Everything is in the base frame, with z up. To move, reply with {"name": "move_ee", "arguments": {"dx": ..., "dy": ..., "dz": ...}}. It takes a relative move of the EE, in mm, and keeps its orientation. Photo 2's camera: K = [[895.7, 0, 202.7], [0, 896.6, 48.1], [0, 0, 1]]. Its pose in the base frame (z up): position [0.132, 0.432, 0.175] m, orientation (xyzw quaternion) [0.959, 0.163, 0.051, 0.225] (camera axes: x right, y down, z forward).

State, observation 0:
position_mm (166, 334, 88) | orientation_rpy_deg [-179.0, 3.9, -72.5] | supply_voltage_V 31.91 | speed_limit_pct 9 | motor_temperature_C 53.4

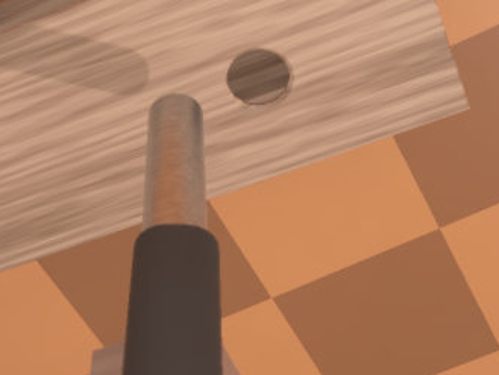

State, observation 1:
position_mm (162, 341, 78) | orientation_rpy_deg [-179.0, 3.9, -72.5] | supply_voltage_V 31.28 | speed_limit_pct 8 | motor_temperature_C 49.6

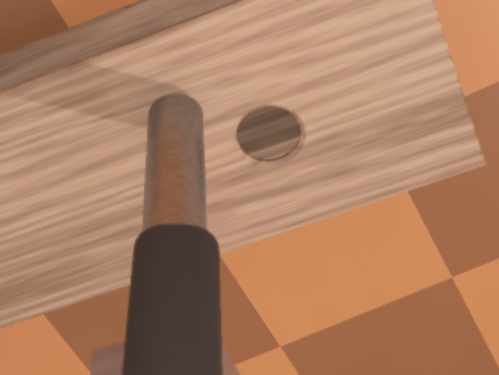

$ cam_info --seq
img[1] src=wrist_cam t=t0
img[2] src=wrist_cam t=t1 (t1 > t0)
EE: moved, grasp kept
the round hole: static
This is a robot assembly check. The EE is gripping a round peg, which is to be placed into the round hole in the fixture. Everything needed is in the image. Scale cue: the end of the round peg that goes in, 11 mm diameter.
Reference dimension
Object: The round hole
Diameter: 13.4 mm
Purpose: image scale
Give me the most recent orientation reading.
[-179.0, 3.9, -72.5]

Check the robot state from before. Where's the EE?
(162, 341, 78)

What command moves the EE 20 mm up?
{"name": "move_ee", "arguments": {"dx": 0, "dy": 0, "dz": 20}}
